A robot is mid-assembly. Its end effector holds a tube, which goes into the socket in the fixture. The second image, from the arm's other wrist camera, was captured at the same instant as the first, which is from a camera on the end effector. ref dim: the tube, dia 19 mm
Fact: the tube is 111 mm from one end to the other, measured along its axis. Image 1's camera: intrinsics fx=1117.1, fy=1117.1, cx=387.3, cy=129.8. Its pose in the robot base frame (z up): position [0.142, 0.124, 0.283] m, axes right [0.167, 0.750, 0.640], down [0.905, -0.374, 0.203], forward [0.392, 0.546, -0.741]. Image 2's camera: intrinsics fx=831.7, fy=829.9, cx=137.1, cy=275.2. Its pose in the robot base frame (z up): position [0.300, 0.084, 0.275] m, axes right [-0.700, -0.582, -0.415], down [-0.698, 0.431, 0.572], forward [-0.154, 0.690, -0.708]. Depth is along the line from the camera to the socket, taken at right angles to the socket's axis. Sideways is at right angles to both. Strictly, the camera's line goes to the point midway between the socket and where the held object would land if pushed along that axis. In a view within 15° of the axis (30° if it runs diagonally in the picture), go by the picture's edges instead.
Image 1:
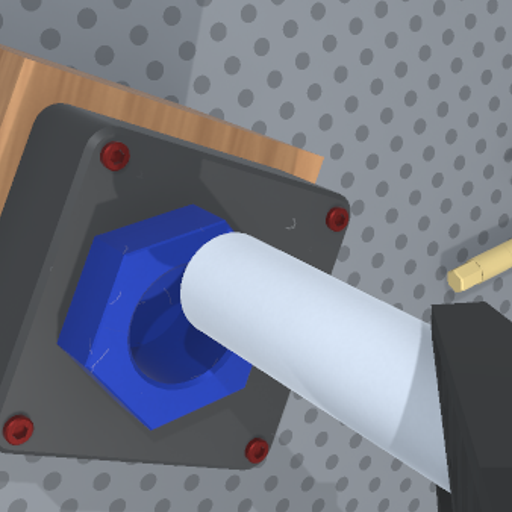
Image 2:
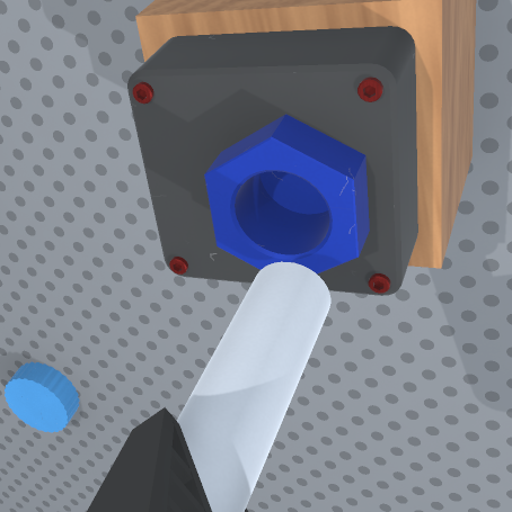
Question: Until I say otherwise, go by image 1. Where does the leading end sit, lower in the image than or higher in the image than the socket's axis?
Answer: higher

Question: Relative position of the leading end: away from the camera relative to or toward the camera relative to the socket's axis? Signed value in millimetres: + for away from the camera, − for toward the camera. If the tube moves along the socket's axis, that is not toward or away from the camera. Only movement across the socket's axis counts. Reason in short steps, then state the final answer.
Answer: Image 1: leading end at [226, 283], socket at [188, 325]
Image 2: leading end at [291, 294], socket at [280, 216]
Let g be the gap along the axis, d the offset away from image 1's camera, and s the offset downward in image 1
s ≈ -10.2 mm
In image 1 it looks 1.4 mm out along the axis: 0.61 g + 0.79 d + 0.03 s = 1.4
In image 2 it looks 11.6 mm across the axis (right is positive): -0.97 d - 0.24 s = 11.6
Solving: g = 15.0 mm, d = -9.4 mm
=> -9.4
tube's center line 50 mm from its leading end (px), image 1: [408, 386]
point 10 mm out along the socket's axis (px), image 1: [216, 343]
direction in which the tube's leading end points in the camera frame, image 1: [-0.64, -0.20, 0.74]
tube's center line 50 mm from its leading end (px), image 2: [219, 443]
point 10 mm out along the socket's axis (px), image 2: [267, 237]
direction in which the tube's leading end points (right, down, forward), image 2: [0.41, -0.57, 0.71]
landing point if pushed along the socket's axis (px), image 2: [308, 259]
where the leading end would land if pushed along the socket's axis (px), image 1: [184, 259]
